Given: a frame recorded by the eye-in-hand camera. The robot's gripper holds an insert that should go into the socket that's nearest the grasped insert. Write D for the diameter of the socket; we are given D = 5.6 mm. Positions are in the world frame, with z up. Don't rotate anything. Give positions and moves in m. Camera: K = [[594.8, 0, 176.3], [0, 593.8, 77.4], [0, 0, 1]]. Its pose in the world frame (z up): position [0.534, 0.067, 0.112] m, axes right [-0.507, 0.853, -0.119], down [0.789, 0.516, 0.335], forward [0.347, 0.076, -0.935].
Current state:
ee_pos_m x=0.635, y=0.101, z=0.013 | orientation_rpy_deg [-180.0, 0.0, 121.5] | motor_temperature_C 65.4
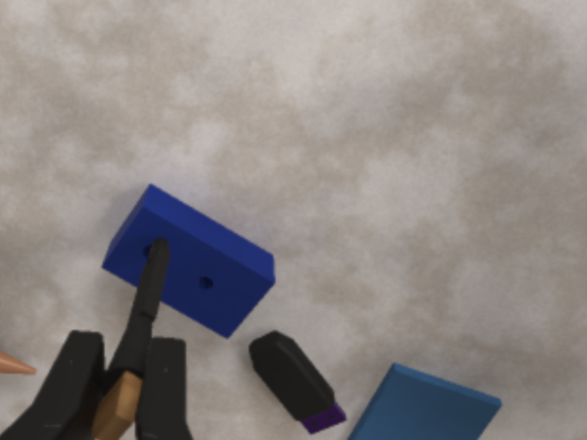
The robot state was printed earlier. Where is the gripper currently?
x=0.635, y=0.101, z=0.013
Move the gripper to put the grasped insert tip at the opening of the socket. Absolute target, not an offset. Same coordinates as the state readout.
x=0.639, y=0.100, z=0.013
